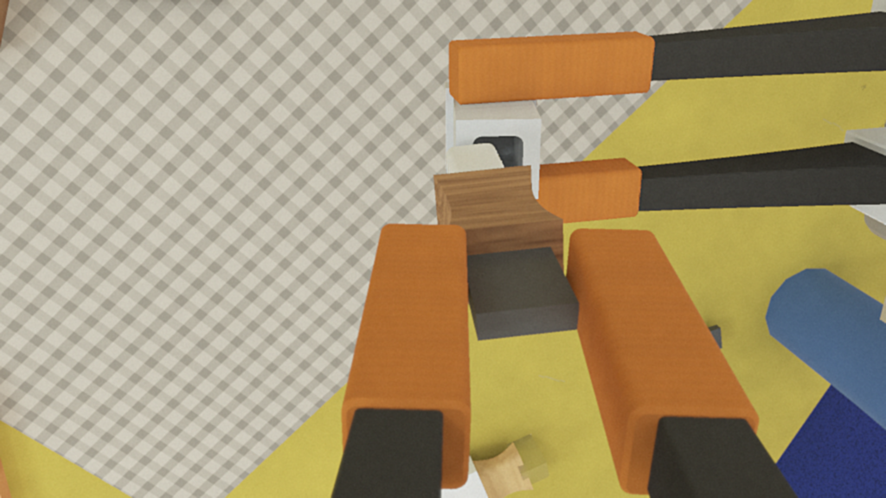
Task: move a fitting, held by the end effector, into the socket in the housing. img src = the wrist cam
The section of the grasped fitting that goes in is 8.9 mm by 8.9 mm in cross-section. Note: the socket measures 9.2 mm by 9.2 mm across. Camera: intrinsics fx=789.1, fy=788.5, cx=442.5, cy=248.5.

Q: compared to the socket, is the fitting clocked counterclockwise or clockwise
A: counterclockwise
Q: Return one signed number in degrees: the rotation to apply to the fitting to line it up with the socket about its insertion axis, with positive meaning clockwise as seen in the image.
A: 4
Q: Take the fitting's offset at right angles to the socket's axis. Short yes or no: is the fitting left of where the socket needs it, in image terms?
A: Yes
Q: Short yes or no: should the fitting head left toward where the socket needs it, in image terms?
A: No
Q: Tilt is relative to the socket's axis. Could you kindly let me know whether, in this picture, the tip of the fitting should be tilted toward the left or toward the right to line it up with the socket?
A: The tip should be tilted toward the right.
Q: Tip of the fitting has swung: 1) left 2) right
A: 1
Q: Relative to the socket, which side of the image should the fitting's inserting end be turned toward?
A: Right
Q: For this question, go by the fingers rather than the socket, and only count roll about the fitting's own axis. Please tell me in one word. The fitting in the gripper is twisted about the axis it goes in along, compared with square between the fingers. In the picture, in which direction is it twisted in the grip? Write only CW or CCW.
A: CCW
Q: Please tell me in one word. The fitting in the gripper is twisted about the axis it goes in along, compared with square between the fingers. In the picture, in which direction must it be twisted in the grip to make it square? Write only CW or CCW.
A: CW
